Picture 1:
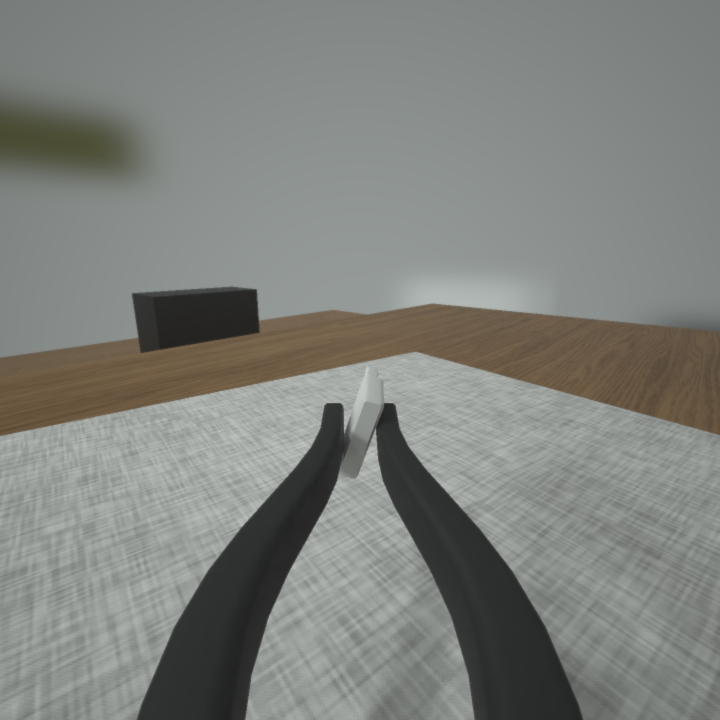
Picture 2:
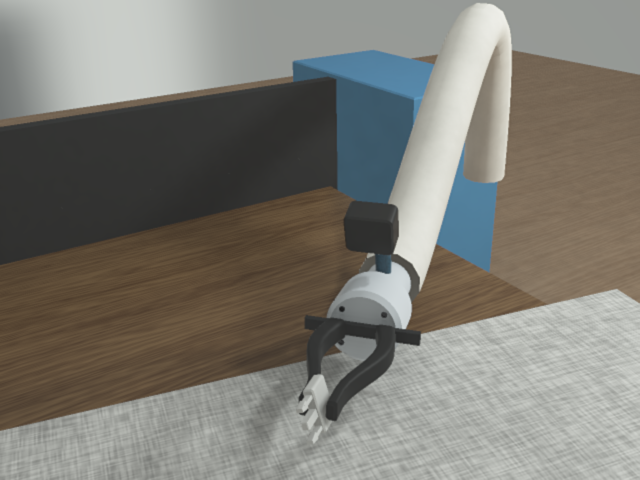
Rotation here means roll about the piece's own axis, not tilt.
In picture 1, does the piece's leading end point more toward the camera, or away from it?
away

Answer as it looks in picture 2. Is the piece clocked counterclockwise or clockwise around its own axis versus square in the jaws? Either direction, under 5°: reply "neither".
counterclockwise

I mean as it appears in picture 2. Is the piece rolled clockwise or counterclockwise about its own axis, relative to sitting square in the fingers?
counterclockwise

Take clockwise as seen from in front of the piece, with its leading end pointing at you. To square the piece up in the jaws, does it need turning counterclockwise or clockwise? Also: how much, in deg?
clockwise, 18°
